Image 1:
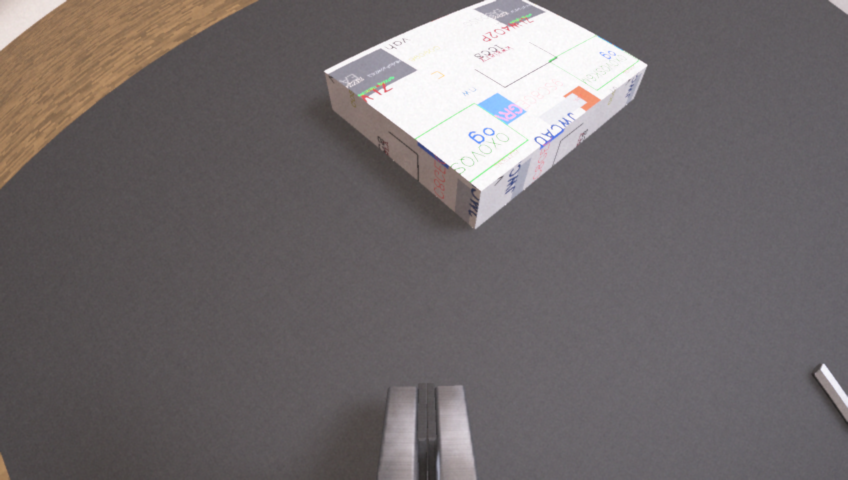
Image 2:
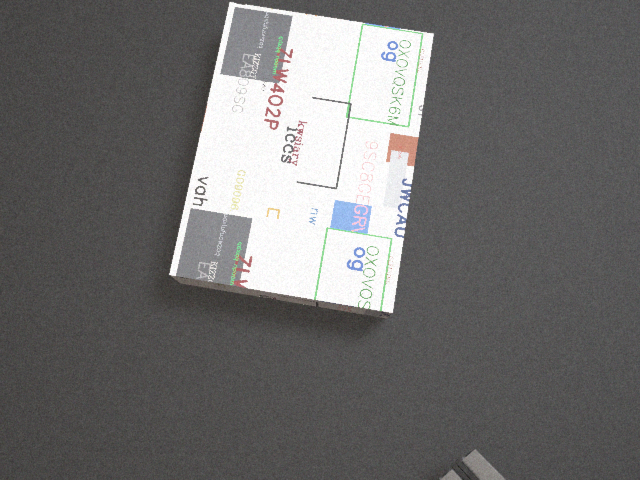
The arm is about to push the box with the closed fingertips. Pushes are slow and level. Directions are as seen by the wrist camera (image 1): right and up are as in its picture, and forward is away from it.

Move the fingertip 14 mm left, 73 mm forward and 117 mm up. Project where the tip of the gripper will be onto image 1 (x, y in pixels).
[394, 79]

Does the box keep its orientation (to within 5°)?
No.
